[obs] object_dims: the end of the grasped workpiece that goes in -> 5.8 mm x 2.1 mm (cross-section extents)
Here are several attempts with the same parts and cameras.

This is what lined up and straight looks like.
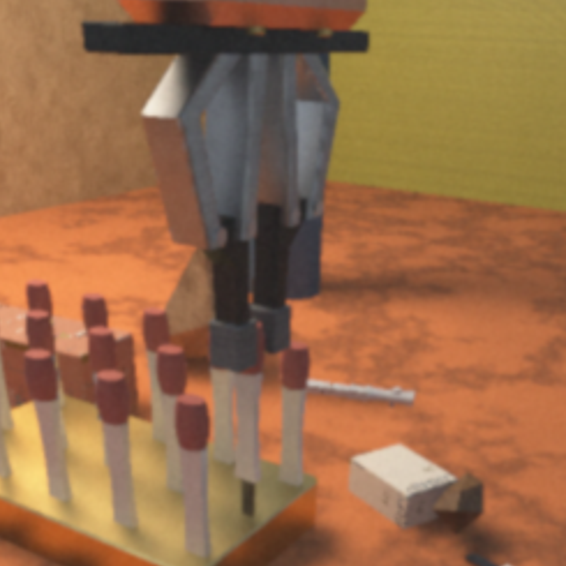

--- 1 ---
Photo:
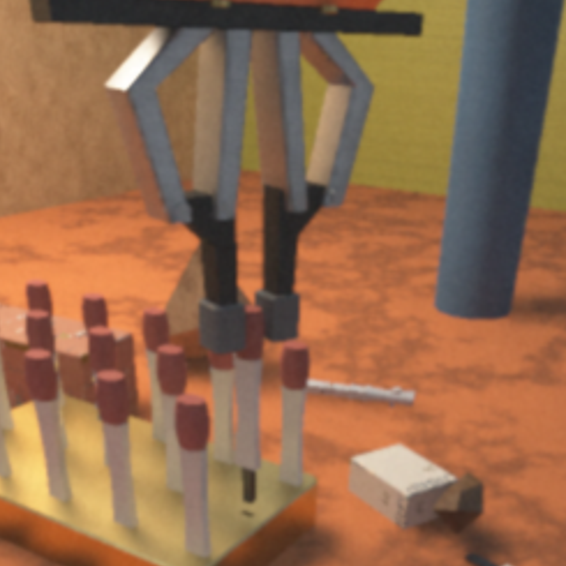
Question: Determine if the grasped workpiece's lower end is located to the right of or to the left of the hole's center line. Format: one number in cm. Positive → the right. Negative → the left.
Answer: +0.01
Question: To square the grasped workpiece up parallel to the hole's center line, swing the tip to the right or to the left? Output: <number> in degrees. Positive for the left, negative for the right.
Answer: 0
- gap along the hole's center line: 0.52 cm

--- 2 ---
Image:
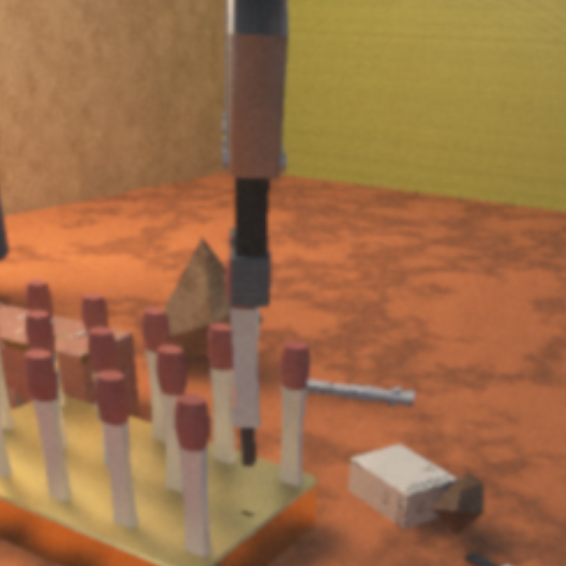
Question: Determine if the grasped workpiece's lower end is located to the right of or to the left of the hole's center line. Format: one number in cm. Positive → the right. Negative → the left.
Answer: +0.01
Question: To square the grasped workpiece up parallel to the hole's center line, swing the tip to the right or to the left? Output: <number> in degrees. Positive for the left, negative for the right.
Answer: +1
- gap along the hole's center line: 2.08 cm

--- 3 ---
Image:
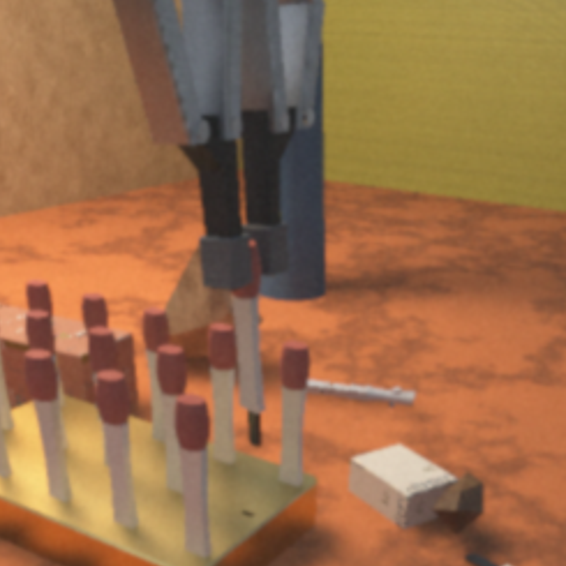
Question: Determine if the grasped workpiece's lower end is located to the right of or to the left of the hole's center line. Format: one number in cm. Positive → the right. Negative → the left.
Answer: +0.27
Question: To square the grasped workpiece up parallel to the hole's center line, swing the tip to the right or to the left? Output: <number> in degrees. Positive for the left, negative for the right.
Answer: +4
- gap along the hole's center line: 2.51 cm

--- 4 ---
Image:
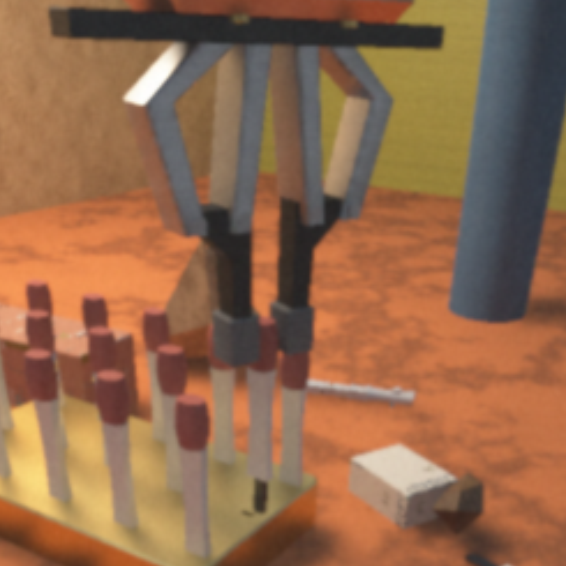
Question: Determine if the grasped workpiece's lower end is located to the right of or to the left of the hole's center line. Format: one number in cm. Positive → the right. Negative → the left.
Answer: +0.44
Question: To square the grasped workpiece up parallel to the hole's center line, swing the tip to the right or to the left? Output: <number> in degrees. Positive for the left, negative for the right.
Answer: 0
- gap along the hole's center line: 0.24 cm

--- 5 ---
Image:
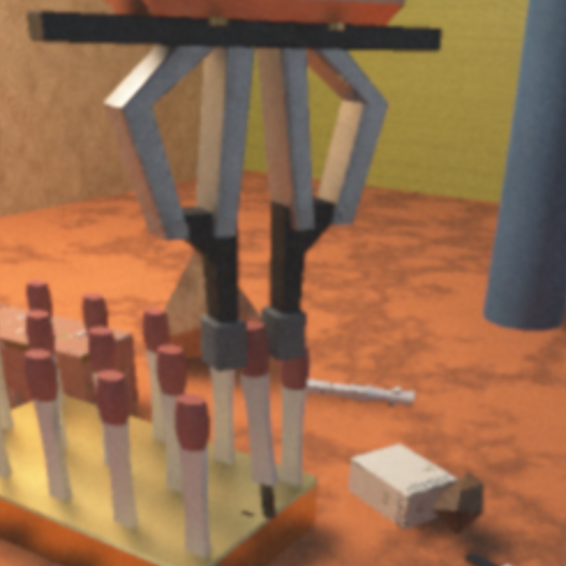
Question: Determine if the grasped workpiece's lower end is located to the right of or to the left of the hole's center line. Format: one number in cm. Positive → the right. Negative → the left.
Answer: +0.80
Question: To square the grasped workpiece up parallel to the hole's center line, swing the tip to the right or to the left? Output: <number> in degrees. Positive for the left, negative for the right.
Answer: +6
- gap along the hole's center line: 0.18 cm
